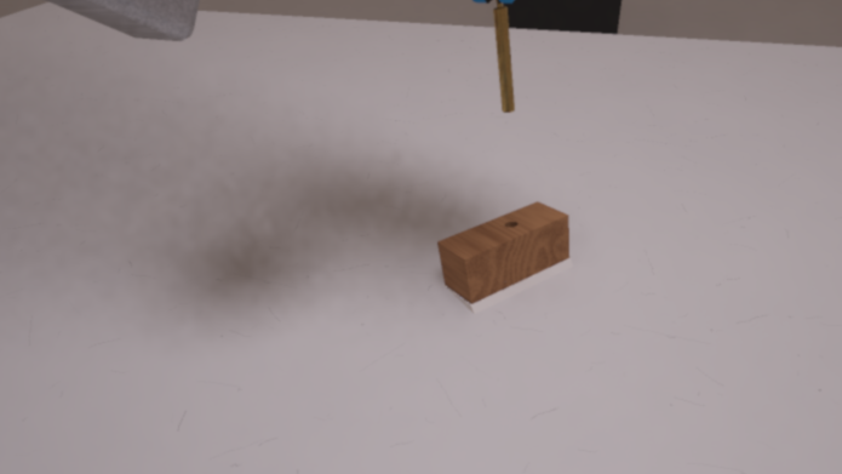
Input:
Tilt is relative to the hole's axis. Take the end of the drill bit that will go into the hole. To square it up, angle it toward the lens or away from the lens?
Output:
Away from the lens
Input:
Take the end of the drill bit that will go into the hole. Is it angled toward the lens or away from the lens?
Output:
Toward the lens
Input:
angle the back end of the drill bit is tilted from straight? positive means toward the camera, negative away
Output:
-6°
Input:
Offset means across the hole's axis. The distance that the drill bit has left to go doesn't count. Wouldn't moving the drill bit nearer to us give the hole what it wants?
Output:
Yes
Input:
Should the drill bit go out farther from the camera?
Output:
No
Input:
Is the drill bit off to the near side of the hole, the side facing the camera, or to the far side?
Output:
far
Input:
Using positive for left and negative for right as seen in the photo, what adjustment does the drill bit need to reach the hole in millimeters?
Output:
+2.6 mm
